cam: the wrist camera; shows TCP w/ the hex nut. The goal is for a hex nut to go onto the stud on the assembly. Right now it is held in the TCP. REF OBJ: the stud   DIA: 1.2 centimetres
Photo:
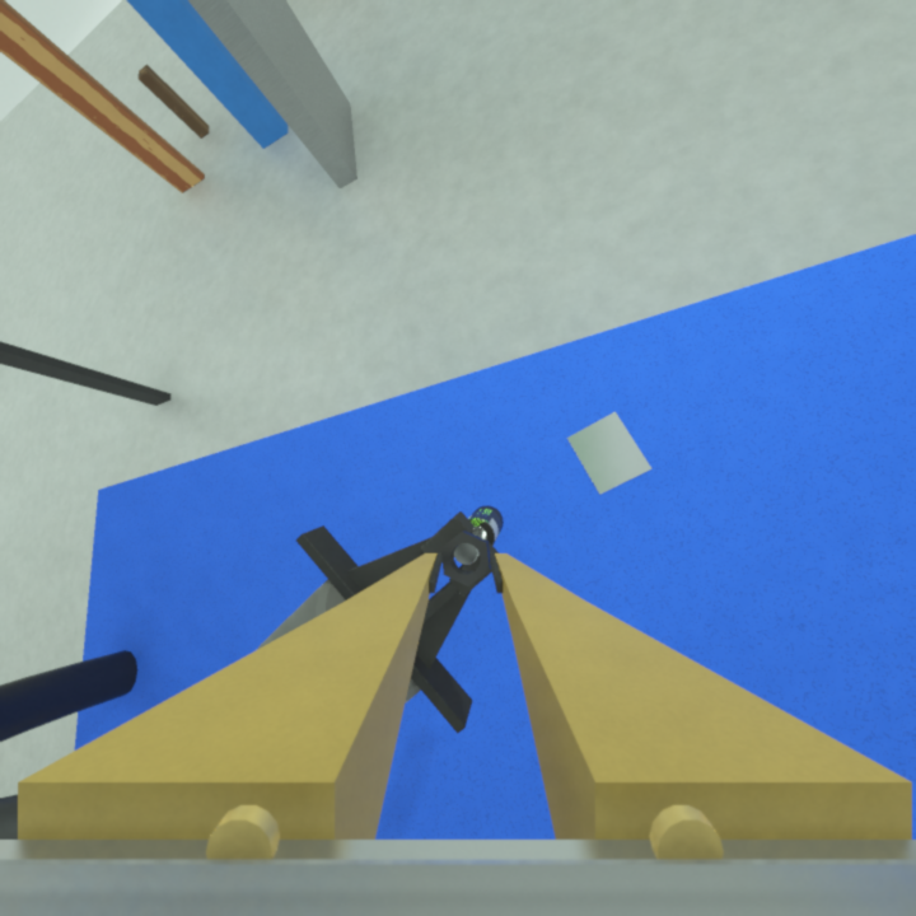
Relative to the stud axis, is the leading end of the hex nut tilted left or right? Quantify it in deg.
left, 4°
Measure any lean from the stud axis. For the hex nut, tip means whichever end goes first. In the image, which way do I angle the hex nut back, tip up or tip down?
Tip up
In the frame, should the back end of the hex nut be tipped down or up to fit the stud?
down
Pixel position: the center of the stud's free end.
[465, 552]
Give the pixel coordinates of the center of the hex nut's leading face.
[468, 556]
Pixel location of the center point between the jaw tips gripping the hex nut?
[465, 557]
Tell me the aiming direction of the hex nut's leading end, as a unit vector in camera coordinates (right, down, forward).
[0.13, 0.14, 0.98]
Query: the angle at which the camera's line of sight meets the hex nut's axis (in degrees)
10°
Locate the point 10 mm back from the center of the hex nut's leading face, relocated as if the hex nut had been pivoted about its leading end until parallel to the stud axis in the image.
[463, 563]
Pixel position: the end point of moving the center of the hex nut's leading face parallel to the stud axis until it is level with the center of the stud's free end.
[470, 552]
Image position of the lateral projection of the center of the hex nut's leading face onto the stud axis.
[462, 556]
